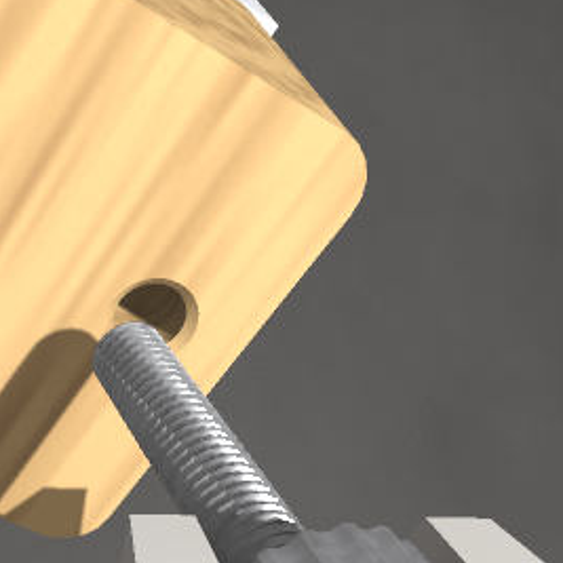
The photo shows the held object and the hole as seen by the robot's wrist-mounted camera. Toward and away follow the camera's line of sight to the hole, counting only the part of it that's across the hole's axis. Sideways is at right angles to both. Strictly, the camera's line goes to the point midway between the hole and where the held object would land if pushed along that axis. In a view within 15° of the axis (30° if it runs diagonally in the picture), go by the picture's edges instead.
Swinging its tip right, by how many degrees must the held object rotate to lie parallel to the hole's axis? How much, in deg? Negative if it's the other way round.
10
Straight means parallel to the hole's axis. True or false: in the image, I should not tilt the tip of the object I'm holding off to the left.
True
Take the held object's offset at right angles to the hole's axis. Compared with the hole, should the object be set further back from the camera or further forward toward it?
Further back
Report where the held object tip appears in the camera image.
(126, 353)
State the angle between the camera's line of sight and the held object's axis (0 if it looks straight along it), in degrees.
36°
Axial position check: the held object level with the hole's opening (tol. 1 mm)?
no
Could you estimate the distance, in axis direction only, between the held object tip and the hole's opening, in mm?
9 mm
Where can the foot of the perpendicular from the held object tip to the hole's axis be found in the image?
(166, 365)
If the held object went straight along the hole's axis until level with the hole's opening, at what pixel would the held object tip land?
(113, 310)
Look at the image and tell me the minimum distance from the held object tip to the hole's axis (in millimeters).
5 mm
